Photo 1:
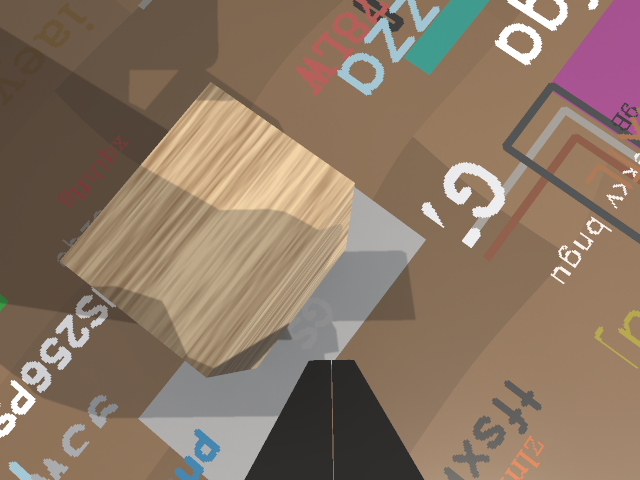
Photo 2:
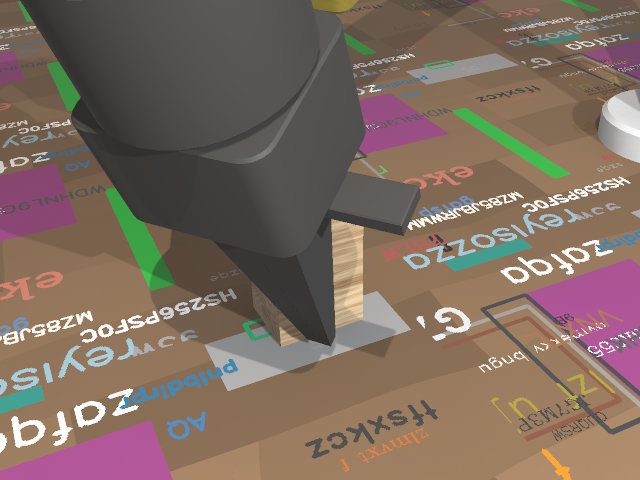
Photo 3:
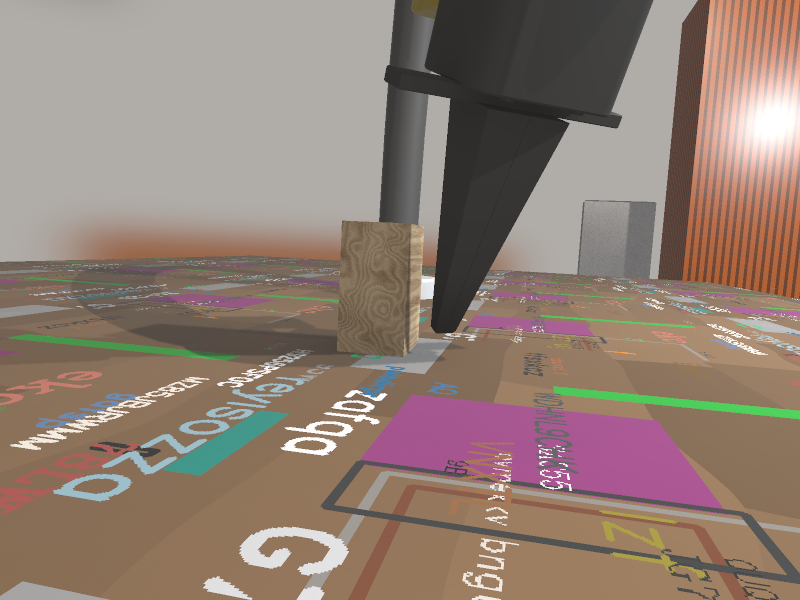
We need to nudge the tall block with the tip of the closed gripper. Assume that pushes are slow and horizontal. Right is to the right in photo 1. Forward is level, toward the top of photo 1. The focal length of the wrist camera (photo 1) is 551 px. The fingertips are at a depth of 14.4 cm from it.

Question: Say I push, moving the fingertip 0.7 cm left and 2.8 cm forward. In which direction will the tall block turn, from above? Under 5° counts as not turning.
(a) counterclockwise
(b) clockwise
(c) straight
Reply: a
